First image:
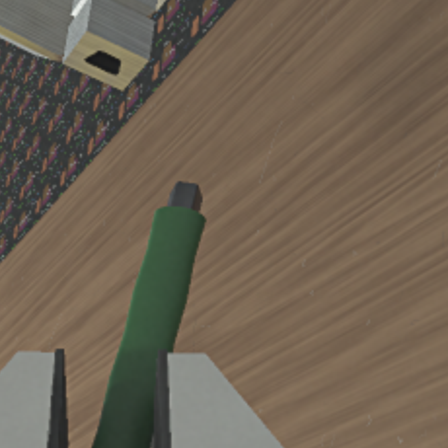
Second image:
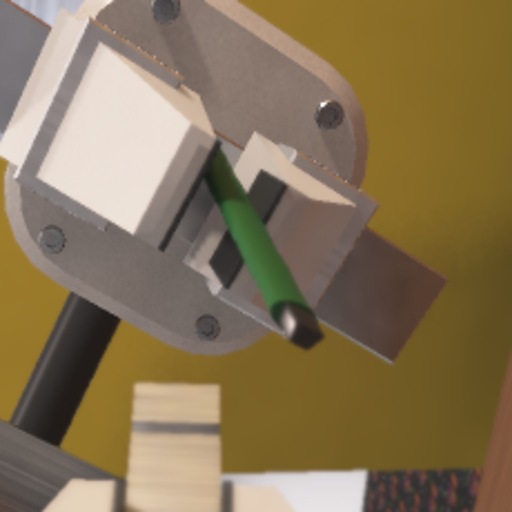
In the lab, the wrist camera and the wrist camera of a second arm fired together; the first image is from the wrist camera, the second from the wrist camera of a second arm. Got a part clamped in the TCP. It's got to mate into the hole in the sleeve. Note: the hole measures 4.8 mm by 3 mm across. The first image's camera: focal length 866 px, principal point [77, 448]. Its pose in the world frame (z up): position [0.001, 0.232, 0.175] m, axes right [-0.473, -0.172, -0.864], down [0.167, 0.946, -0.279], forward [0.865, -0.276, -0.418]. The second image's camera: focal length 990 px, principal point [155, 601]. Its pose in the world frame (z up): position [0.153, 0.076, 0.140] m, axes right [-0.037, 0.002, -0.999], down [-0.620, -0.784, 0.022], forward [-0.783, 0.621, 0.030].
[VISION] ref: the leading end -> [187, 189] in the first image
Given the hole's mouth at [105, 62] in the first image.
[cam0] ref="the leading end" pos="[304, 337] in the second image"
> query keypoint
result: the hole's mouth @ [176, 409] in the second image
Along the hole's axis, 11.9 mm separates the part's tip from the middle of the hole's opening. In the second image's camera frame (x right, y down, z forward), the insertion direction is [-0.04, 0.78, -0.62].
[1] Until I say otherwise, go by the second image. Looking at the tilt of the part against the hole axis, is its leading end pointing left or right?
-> right
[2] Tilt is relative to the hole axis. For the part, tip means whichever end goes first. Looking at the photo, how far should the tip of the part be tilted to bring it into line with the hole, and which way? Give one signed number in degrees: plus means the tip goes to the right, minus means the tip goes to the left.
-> -11°
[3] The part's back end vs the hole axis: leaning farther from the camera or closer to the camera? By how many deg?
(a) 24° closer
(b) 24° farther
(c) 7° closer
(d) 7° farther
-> d
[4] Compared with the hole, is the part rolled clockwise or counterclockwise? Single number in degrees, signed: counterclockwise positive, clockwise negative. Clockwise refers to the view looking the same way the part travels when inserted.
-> 31
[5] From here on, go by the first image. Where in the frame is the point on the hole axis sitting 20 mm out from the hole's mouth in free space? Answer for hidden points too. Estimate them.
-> [82, 204]
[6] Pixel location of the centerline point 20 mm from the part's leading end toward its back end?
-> [155, 314]
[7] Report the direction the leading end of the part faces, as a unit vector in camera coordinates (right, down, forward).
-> [0.24, -0.86, 0.45]
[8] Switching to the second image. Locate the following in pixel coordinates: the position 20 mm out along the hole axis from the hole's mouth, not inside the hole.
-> [180, 296]
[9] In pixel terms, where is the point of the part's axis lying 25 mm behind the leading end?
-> [254, 242]
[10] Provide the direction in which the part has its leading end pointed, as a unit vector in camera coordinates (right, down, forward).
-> [0.15, 0.68, -0.72]
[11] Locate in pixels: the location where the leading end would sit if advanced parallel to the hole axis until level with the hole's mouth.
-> [311, 409]
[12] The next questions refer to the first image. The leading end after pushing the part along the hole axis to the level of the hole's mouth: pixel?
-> [197, 109]
